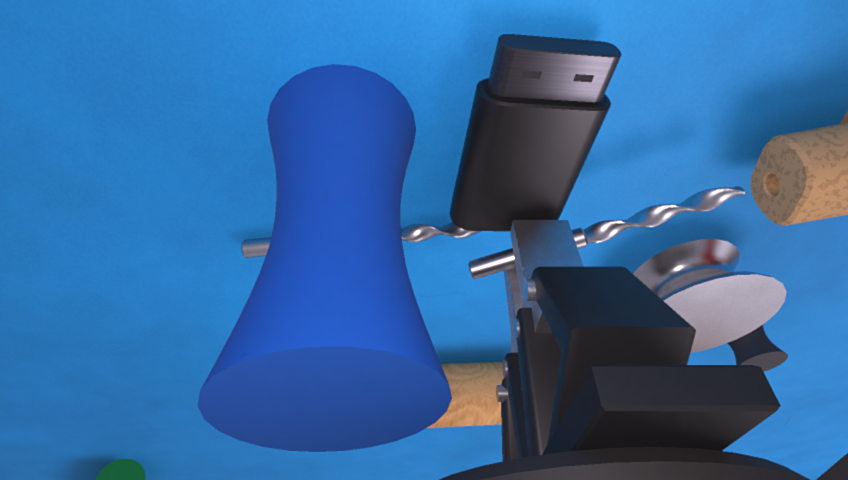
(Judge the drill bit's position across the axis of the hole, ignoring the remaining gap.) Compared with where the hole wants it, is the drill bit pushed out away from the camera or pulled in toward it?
Pulled in
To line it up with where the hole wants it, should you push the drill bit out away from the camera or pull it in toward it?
Push out
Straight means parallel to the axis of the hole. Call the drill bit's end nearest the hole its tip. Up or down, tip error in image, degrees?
Up 7.0°
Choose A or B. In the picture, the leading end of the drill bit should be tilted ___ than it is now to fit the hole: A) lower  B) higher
A
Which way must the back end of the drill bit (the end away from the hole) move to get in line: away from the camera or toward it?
Toward it
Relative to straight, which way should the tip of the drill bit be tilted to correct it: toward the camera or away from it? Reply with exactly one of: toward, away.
away
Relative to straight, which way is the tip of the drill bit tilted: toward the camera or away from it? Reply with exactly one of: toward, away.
toward
